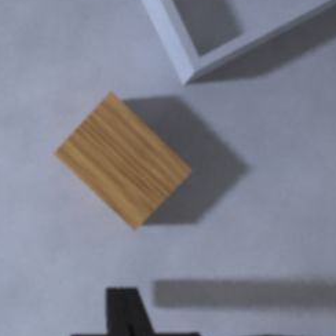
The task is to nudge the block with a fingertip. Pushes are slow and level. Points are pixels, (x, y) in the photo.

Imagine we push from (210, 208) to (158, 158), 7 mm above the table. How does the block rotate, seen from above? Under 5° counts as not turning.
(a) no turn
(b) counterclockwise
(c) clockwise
b
